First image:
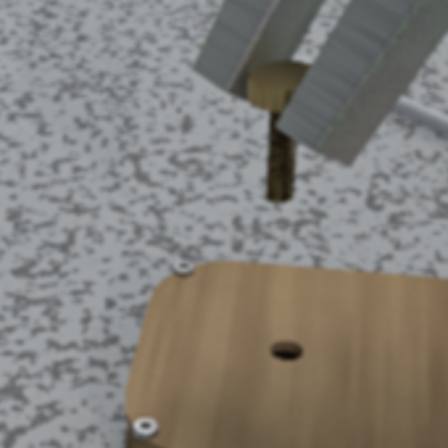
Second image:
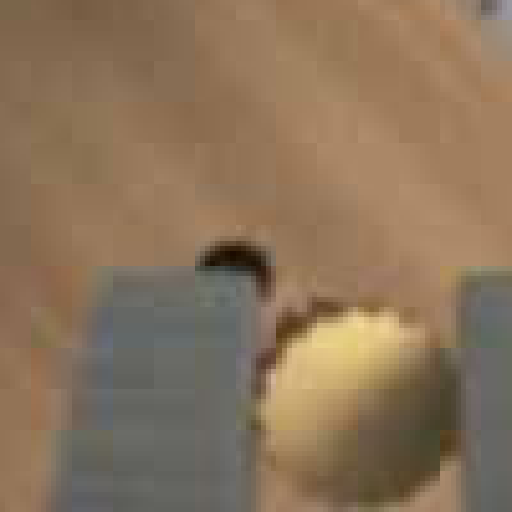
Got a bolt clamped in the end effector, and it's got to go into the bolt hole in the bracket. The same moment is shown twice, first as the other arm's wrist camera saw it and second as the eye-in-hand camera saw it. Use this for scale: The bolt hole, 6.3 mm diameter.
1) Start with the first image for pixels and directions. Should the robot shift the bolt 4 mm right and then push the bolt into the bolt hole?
Not yet. Tilt the bolt's back end 2 degrees right and 2 degrees towards the camera, pivoting on its tip. Then make that move, and slide it straight in.

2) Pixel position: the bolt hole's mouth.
(286, 350)

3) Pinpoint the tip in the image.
(279, 197)

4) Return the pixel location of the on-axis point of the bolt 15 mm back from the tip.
(283, 114)

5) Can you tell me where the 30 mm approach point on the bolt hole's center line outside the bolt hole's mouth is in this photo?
(302, 212)

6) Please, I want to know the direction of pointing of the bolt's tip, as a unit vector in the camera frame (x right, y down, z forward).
[0.08, 0.75, 0.65]

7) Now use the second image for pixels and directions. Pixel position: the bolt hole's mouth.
(234, 279)

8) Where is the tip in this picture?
(309, 334)

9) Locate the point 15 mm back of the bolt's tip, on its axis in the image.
(345, 386)

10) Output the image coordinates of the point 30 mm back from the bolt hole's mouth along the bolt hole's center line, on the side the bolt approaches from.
(256, 365)

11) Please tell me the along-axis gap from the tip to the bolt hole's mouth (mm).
32

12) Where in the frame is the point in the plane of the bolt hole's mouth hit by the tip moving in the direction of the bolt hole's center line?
(276, 247)

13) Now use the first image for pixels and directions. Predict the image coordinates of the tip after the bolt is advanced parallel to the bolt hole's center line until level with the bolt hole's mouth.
(264, 347)
